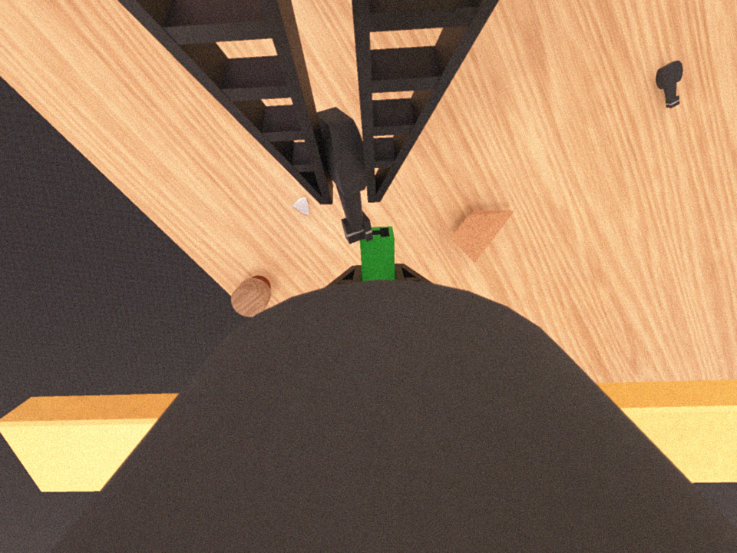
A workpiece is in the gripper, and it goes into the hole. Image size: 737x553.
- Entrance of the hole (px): [376, 232]
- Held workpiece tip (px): [358, 237]
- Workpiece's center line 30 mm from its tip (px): [340, 149]
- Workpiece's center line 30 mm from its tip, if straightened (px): [351, 140]
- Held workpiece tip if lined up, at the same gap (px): [376, 229]
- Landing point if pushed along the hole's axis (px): [358, 241]
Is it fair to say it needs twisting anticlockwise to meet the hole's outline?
No
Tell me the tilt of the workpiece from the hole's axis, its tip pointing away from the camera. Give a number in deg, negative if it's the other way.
16.3
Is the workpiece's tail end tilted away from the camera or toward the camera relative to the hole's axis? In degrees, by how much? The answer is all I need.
Toward, 16.3 degrees
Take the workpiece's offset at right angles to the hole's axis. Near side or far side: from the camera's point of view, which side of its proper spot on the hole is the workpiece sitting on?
Near side
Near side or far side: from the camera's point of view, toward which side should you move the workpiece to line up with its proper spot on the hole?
Far side
